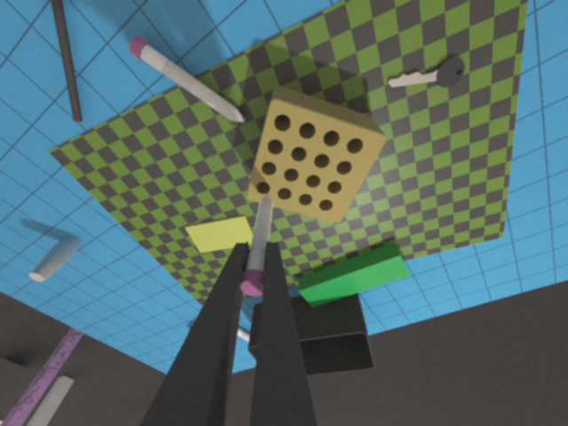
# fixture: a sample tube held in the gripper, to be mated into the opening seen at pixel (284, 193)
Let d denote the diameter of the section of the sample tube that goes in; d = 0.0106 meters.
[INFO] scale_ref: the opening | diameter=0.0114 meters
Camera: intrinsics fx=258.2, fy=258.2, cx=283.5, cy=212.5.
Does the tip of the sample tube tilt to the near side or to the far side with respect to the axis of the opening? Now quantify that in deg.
0°
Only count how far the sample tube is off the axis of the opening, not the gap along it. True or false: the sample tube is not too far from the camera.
False
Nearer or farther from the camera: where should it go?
nearer
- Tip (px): (267, 195)
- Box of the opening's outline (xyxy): [277, 187, 291, 199]
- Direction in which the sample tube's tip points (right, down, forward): [0.04, -0.59, 0.80]
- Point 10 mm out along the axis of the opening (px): (284, 200)
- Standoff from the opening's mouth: 2 mm
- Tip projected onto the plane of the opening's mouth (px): (267, 194)
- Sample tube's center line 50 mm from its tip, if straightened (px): (261, 237)
